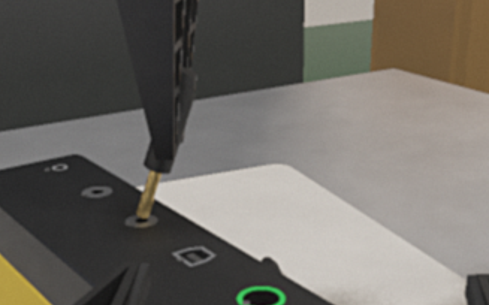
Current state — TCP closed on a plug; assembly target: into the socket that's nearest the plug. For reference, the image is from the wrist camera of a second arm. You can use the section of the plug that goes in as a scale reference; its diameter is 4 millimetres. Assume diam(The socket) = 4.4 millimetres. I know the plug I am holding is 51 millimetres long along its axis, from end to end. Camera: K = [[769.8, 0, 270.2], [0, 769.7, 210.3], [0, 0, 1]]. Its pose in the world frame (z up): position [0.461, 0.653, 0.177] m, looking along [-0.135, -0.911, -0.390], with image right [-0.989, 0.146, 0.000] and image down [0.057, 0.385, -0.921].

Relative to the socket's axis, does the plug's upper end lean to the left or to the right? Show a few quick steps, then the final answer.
Tip at (142, 216)
50 mm back along its center line: (186, 73)
If it were straight, that would be at (131, 62)
The difference has a component of 54.0 px to the right
At about 3.37 px/mm, that's 54.0 / 3.37 = 16.0 mm
Its upper end leans asin(16.0 / 50) = 19° that way, so its tip points to the left
So: right
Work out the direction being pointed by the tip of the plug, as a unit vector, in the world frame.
[0.32, -0.08, -0.94]
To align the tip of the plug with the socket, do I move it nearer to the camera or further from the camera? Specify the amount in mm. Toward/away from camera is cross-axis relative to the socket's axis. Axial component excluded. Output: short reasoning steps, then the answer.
Tip at (142, 216), socket at (141, 220)
Gap along the axis ≈ 1.1 mm
Pushed straight in, it lands at (142, 219)
Its miss has a component of 1.5 px further from the camera
Scale that way ≈ 1.22 px/mm
Offset = 1.5 / 1.22 = 1.2 mm
So: 1.2 mm nearer
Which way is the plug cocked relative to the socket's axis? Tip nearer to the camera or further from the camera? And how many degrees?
6° further
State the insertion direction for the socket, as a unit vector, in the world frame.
[0.00, 0.00, -1.00]
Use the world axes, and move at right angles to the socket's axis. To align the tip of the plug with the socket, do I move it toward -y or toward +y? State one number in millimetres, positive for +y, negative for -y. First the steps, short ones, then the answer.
Move to the right ≈ -0.2 mm, along [-1.00, -0.03, 0.00]
Move further from the camera ≈ -1.2 mm, along [0.03, -1.00, 0.00]
y: -0.2 × -0.03 + -1.2 × -1.0 = 1.2 mm
So: +1.2
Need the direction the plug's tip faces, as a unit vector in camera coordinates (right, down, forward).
[-0.33, 0.86, 0.40]
